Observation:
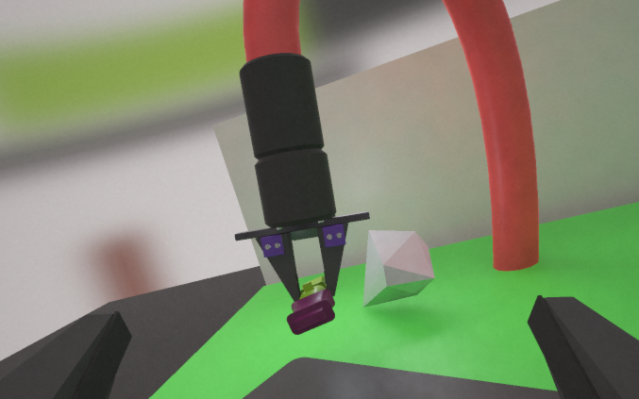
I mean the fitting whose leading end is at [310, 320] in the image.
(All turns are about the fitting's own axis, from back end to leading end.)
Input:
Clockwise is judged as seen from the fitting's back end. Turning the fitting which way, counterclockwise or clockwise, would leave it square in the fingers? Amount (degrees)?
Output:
counterclockwise, 15°
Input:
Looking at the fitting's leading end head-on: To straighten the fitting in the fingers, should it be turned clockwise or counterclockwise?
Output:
clockwise
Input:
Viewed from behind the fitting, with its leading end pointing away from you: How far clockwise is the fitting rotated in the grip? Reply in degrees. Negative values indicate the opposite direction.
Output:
+15
